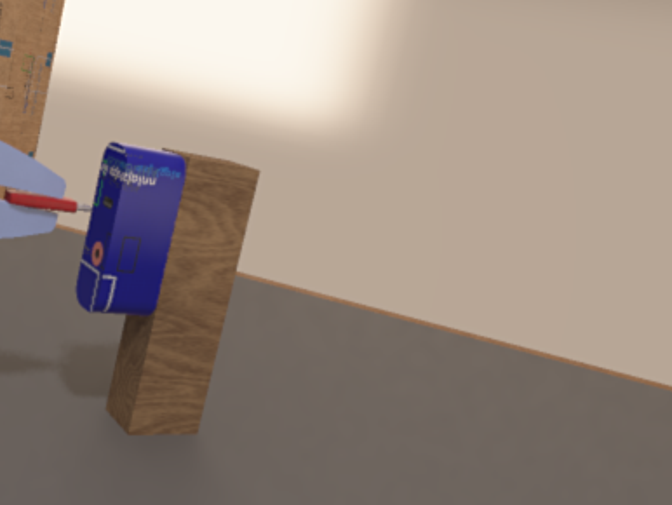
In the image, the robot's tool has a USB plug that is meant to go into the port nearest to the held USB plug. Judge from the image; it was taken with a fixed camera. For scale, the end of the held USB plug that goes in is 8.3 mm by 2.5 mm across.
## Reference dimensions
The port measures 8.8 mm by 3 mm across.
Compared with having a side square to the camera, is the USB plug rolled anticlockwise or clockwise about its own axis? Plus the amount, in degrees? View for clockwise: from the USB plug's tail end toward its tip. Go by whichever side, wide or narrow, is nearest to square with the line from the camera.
Unclear from this view: somewhere between 24° clockwise and 18° anticlockwise. I'd look again from closer, or from another side.

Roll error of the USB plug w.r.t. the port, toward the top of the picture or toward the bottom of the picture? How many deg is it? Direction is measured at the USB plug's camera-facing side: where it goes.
Unclear from this view: somewhere between 14° up and 28° down. I'd look again from closer, or from another side.
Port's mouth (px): (108, 202)
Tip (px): (87, 207)
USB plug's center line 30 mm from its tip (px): (20, 198)
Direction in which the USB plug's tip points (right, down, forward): [0.87, 0.11, 0.49]
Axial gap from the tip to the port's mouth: 8.1 mm
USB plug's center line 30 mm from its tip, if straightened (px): (20, 198)
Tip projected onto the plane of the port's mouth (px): (104, 210)
